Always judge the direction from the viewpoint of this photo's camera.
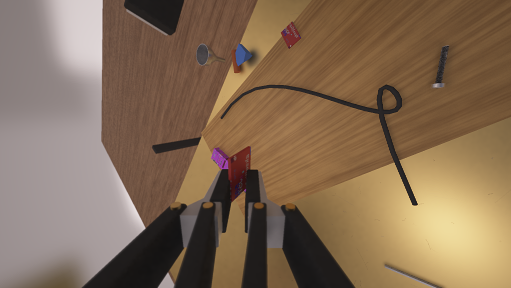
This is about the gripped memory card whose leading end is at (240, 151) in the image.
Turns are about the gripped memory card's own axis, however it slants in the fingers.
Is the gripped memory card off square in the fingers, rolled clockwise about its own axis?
Yes
